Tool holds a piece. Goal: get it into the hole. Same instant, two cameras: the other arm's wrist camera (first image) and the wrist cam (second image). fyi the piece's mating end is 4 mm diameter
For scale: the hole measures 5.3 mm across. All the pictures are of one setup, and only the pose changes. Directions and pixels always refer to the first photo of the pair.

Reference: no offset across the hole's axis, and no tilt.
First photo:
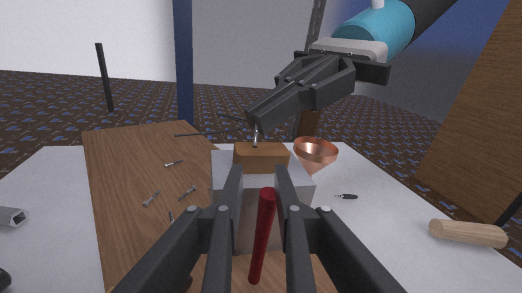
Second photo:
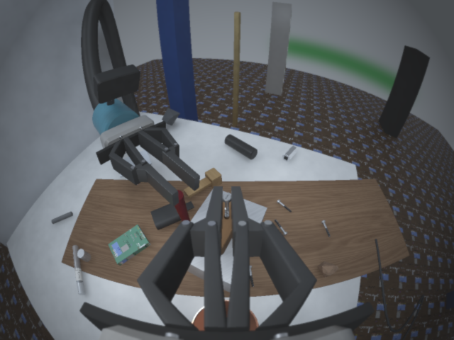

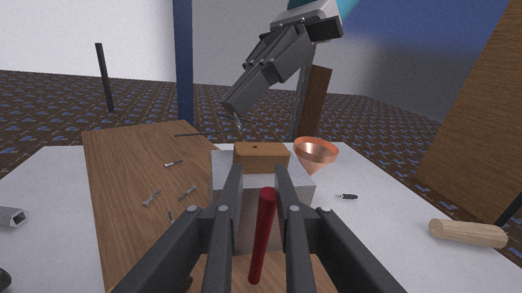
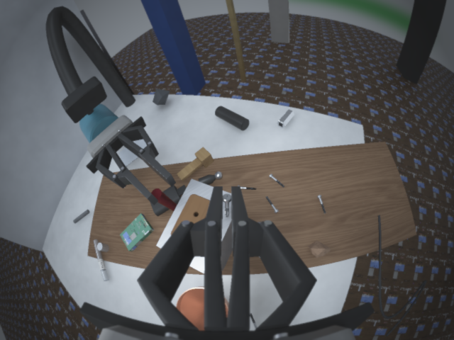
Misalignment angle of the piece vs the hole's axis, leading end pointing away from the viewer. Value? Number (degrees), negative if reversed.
0.9
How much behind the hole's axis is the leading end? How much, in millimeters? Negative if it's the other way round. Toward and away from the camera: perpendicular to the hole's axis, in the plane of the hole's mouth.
29.5
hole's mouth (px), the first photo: (254,146)

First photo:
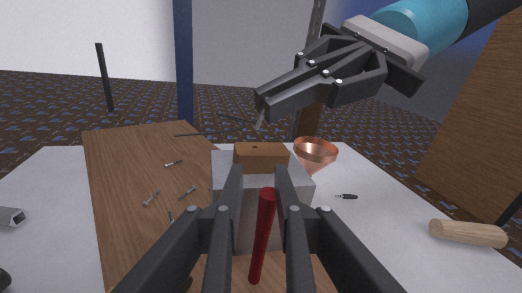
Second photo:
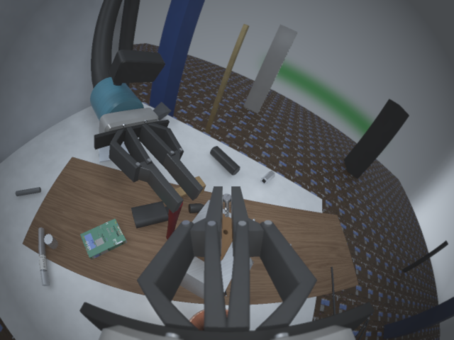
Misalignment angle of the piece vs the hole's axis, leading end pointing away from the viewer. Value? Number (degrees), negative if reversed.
13.3
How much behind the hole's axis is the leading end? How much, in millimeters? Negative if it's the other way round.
-9.1
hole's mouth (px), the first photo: (254,146)

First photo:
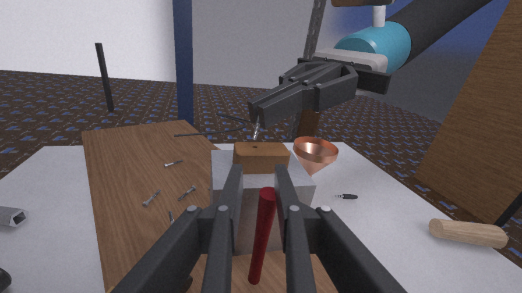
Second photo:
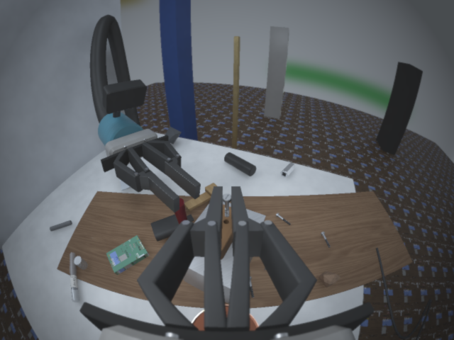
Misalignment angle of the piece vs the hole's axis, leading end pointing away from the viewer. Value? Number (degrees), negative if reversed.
-5.0
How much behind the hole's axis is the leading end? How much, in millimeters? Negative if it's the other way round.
-0.4
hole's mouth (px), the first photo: (254,146)
